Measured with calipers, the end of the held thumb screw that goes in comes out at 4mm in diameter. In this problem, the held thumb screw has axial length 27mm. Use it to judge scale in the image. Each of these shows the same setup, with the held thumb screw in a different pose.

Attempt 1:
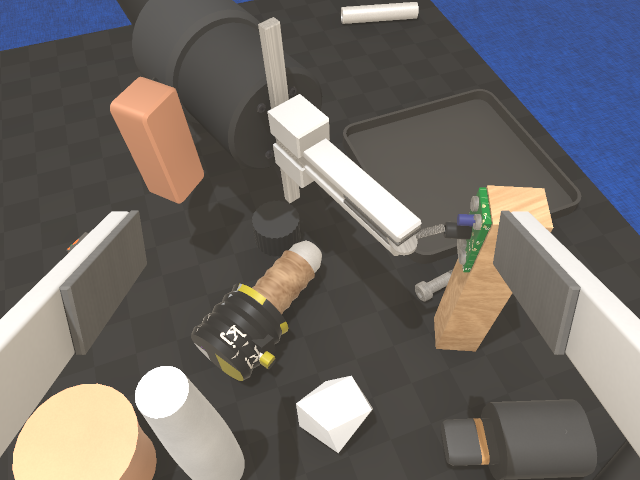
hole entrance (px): (445, 229)
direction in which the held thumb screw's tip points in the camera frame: [0.96, -0.24, 0.12]

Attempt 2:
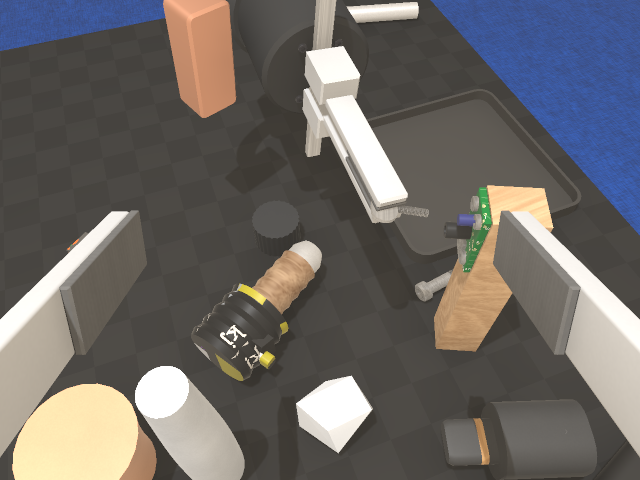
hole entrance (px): (445, 229)
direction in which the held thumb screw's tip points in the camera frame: [0.99, 0.14, 0.08]

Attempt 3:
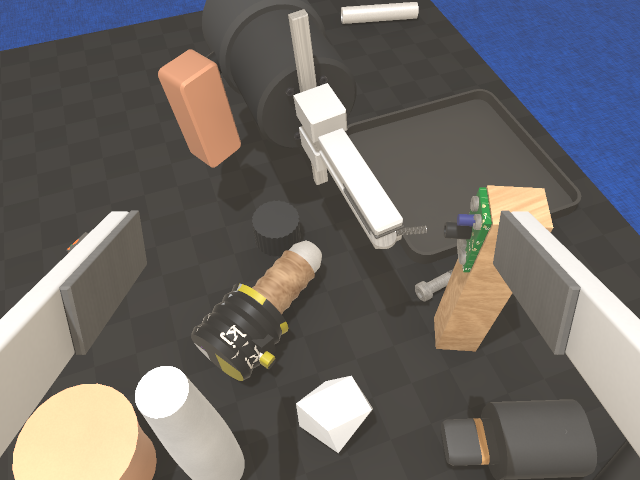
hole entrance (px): (445, 229)
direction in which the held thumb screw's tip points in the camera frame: [0.99, -0.08, -0.12]

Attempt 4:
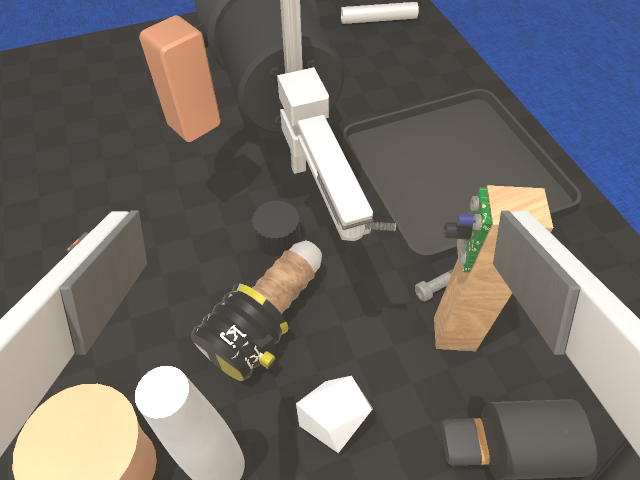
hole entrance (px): (445, 229)
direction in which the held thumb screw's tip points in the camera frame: [1.00, 0.06, -0.04]

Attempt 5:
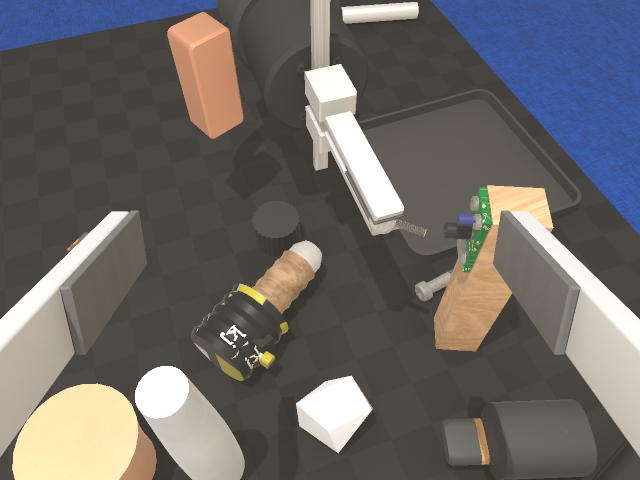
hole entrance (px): (445, 229)
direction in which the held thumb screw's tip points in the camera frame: [0.90, 0.35, -0.25]

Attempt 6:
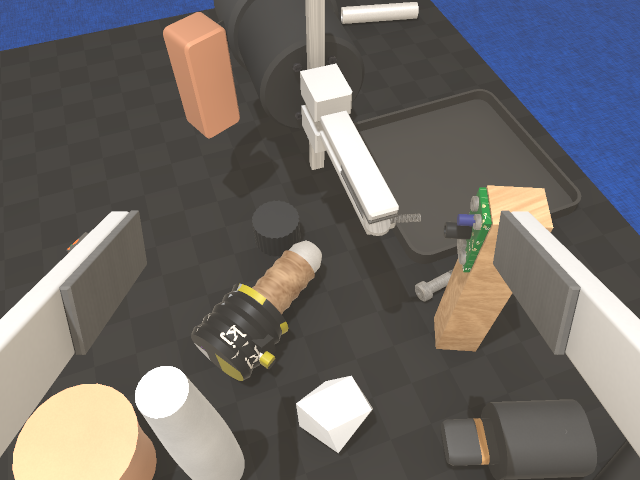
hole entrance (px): (445, 229)
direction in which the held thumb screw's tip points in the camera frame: [1.00, -0.05, 0.03]

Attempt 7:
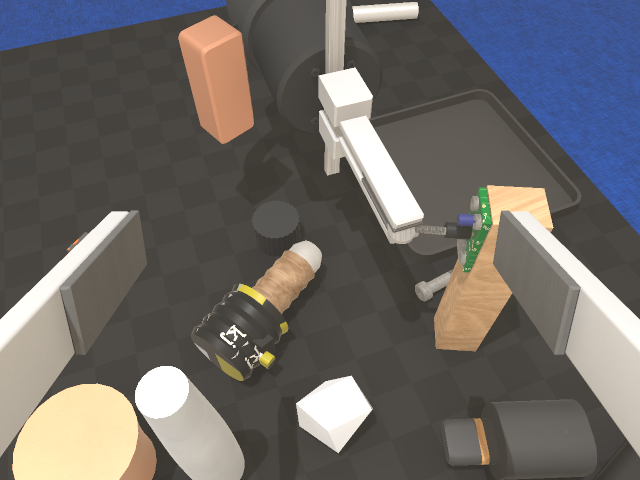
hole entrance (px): (445, 229)
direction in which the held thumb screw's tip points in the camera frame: [1.00, 0.08, -0.01]

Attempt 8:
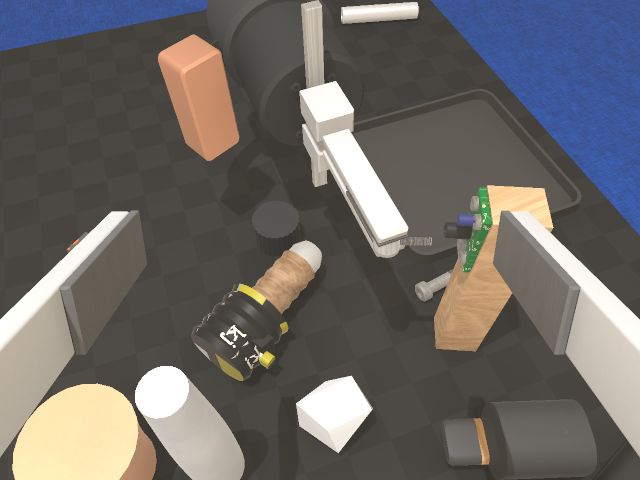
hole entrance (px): (445, 229)
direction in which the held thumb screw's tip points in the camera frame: [1.00, 0.01, -0.05]
